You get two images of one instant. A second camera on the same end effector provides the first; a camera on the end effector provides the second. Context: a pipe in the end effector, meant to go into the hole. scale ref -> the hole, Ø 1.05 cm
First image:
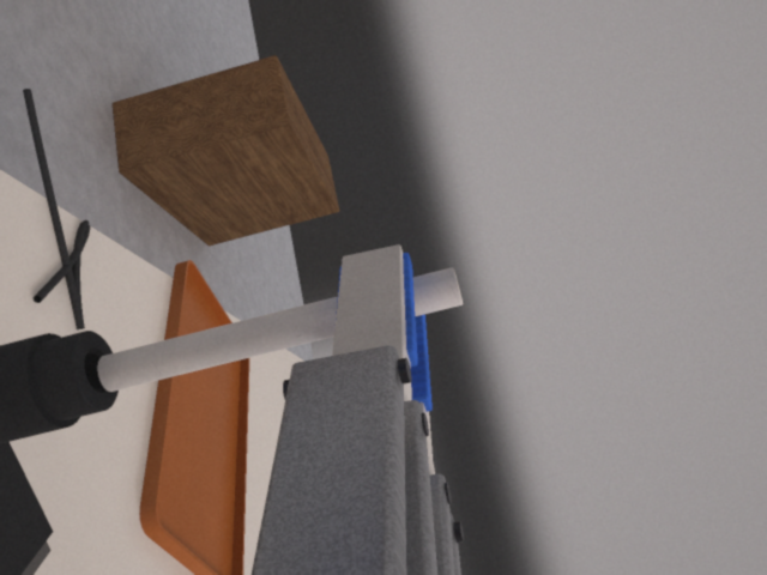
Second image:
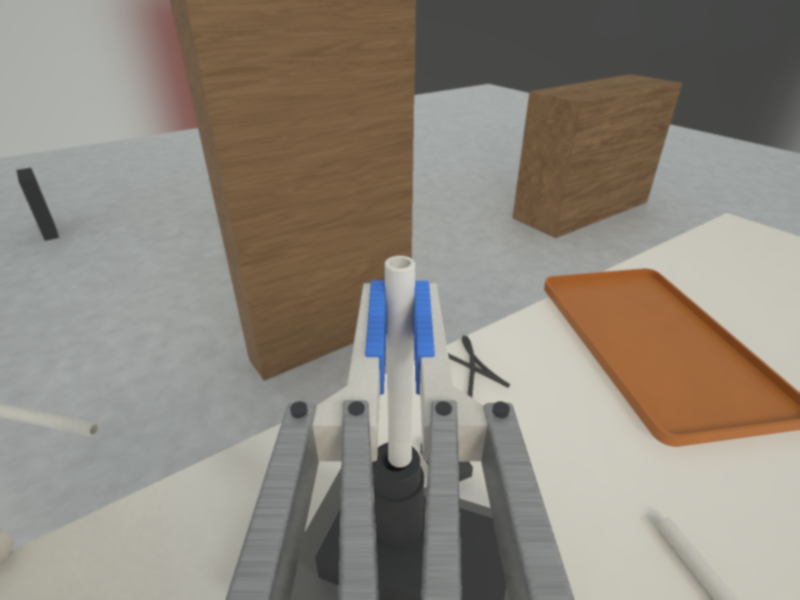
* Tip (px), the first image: (108, 373)
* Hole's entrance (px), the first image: (97, 370)
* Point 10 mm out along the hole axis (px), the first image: (131, 361)
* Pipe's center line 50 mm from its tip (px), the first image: (280, 330)
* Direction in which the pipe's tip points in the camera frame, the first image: [-0.97, 0.24, 0.09]
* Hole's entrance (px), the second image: (395, 460)
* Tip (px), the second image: (399, 457)
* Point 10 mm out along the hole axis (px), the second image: (395, 445)
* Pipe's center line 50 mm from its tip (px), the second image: (399, 372)
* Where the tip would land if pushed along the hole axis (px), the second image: (399, 460)
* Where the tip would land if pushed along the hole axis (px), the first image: (101, 375)
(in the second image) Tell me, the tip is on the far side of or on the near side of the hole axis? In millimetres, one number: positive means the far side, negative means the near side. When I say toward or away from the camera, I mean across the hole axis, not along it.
-0.1
